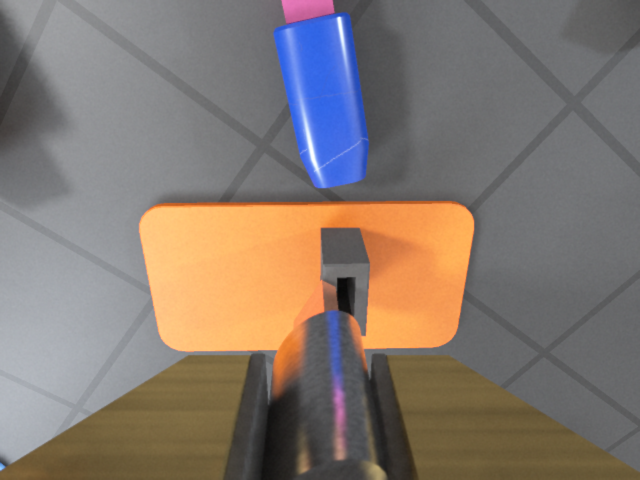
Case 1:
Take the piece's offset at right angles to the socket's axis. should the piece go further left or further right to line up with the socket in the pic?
further right
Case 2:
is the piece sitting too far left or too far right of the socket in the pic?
too far left
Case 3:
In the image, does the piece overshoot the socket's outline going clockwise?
Yes.
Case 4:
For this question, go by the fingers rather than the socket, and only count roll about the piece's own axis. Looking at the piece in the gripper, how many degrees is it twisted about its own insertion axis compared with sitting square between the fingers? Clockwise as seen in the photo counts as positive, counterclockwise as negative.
30.7°
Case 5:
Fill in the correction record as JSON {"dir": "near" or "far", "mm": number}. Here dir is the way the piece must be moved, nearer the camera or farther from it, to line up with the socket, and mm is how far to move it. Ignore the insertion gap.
{"dir": "far", "mm": 0.6}
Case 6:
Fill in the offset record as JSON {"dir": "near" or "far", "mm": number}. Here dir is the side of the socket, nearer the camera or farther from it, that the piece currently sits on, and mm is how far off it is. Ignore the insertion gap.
{"dir": "near", "mm": 0.6}
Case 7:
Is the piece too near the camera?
Yes
